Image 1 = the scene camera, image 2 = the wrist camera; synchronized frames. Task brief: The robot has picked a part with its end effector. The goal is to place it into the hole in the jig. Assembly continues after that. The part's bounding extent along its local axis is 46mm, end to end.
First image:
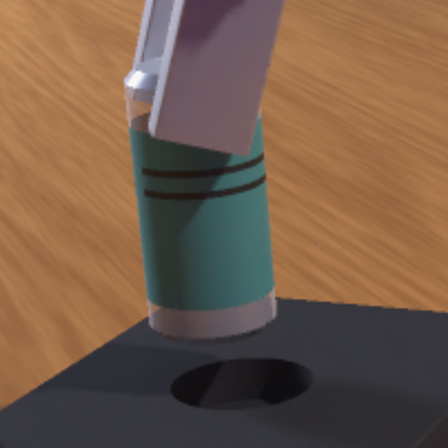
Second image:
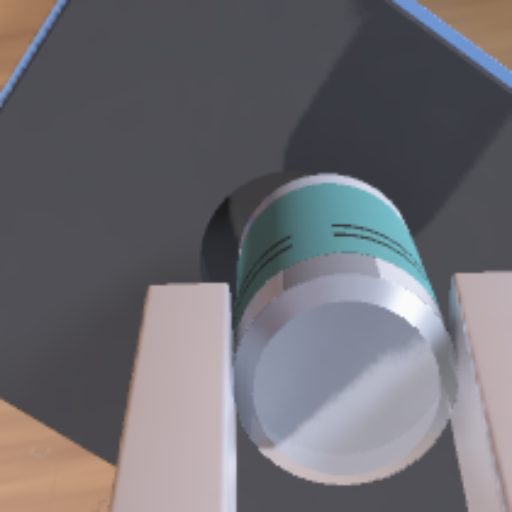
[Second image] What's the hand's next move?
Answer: Move the part 4 mm left and 3 mm away from the camera. Then slide it straight in.
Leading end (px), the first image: (214, 327)
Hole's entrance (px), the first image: (242, 383)
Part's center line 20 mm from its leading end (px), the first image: (203, 215)
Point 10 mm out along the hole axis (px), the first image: (237, 328)
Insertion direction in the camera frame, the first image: [0.06, 0.92, 0.38]
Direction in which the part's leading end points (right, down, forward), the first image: [0.06, 0.92, 0.38]
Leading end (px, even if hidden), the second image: (325, 255)
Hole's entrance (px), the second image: (292, 261)
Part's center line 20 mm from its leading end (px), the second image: (333, 304)
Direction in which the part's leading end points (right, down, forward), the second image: [-0.04, -0.35, 0.94]
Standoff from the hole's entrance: 9 mm
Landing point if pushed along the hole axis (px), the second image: (321, 235)
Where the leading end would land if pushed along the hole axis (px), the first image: (218, 377)
